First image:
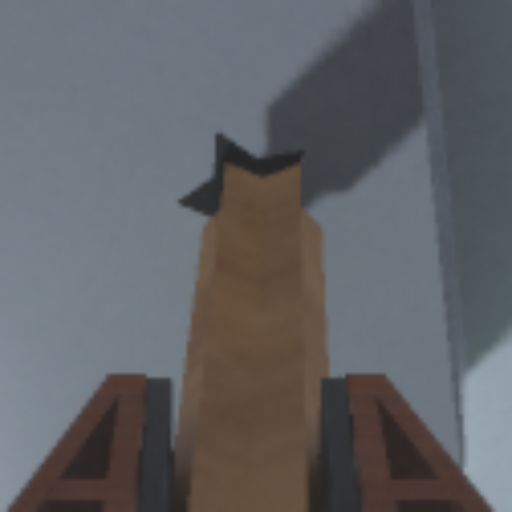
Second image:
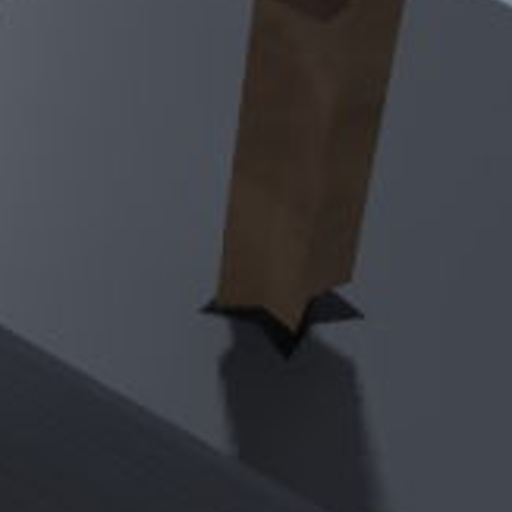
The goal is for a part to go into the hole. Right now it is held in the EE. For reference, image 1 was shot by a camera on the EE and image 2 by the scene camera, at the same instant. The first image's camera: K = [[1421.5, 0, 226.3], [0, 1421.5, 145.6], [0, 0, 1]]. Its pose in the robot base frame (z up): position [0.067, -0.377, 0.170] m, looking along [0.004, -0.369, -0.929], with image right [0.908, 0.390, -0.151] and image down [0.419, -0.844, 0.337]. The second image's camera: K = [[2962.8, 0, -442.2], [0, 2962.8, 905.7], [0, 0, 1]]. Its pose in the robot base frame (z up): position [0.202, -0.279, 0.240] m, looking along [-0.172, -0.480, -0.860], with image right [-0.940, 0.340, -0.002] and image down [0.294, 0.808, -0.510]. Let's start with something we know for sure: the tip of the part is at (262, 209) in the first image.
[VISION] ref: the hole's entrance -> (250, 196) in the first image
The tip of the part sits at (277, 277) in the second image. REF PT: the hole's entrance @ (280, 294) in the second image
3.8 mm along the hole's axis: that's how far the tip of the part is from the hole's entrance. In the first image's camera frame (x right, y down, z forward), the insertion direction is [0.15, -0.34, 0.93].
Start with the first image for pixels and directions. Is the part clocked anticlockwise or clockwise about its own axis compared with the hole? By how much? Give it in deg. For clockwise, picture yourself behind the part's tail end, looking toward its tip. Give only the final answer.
anticlockwise, 10°
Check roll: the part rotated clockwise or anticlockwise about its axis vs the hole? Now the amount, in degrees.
anticlockwise, 10°
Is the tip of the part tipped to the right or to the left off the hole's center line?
left
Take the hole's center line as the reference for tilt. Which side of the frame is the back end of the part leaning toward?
Right
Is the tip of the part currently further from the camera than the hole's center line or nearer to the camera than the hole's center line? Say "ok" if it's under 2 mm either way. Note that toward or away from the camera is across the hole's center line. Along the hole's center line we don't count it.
ok
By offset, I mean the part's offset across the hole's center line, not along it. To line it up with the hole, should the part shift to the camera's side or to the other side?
the other side
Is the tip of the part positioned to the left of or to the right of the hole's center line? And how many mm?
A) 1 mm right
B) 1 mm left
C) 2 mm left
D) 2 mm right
D
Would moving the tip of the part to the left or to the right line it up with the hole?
left
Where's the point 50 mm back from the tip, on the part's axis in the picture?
(250, 492)
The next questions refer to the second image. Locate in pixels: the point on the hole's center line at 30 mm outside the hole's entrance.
(352, 54)
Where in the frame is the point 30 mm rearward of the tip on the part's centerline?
(313, 45)
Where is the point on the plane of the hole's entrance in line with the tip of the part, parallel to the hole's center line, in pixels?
(269, 305)
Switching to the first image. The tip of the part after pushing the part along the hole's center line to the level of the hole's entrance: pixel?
(267, 196)
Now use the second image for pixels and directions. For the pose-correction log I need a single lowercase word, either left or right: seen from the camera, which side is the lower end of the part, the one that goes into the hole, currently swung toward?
right
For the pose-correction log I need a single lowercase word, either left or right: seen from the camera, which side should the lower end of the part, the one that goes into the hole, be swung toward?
left
